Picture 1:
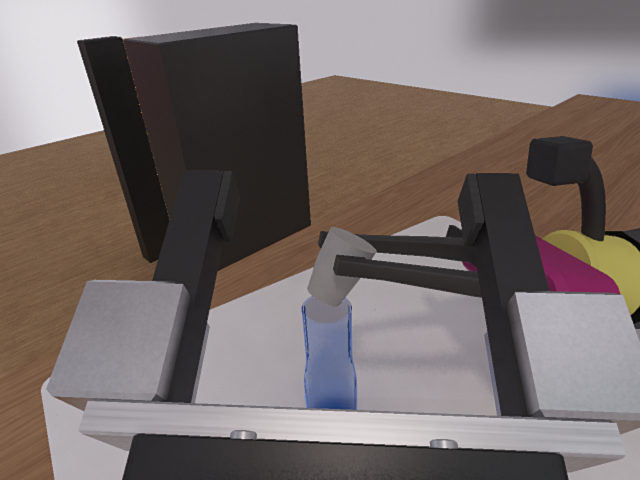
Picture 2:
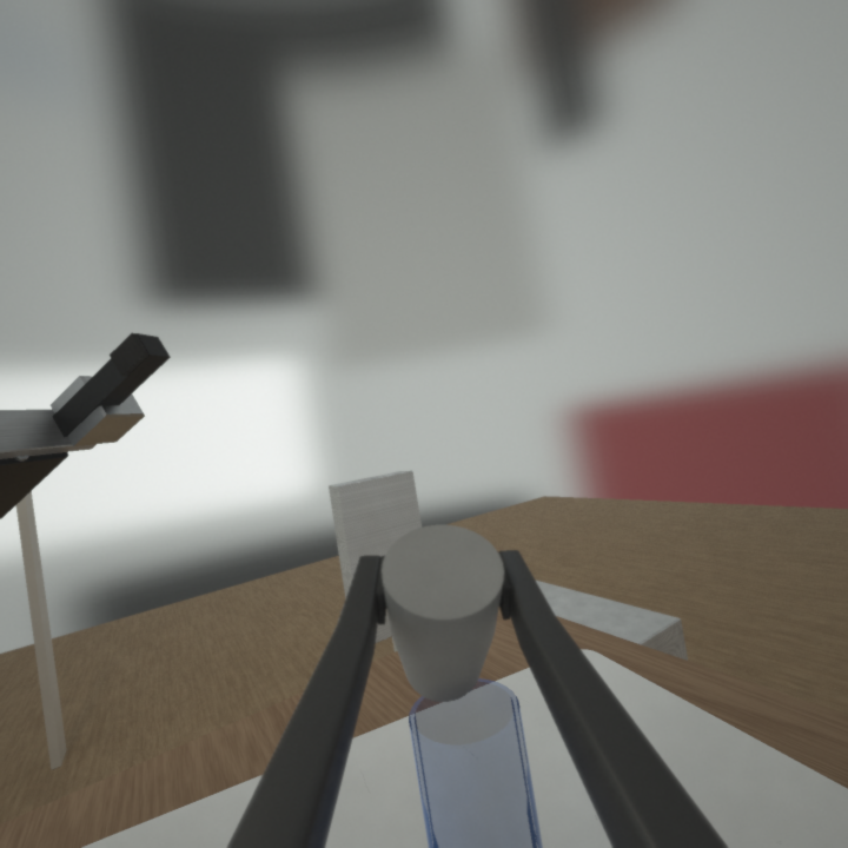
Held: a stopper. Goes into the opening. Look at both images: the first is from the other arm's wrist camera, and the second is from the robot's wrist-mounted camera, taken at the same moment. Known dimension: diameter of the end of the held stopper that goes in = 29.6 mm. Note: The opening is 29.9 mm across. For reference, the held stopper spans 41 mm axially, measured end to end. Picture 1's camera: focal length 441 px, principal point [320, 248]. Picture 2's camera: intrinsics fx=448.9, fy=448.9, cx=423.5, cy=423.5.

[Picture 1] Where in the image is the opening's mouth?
[326, 307]
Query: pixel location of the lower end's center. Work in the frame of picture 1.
[323, 295]
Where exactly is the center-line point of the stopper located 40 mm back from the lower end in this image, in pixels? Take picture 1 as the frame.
[352, 241]
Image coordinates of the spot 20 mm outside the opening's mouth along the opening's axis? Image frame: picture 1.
[325, 283]
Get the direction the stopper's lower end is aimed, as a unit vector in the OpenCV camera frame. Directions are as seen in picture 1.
[-0.44, 0.86, 0.26]
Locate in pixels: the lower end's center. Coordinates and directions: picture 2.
[442, 662]
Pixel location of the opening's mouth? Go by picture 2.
[463, 709]
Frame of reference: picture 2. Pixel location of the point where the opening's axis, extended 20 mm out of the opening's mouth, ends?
[452, 642]
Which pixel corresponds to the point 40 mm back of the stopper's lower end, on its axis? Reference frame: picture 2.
[442, 569]
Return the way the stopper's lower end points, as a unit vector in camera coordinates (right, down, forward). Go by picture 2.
[0.02, 0.87, 0.49]
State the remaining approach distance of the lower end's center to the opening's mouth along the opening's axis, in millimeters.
13.4 mm
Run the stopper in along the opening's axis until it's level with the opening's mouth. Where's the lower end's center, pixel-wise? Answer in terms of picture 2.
[449, 707]
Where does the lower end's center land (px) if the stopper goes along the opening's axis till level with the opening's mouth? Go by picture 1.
[324, 312]
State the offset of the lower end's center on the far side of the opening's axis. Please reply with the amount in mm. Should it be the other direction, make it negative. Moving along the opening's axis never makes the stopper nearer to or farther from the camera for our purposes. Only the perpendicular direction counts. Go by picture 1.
-4.5
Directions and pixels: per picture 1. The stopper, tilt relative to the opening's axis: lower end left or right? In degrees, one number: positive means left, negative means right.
29
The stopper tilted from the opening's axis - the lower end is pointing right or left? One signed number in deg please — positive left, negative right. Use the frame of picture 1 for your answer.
29
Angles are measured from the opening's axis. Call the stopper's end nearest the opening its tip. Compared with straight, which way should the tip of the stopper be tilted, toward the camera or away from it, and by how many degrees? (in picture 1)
Away from the camera, 14°
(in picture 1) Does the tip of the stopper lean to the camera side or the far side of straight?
It leans to the camera side, by 14°.
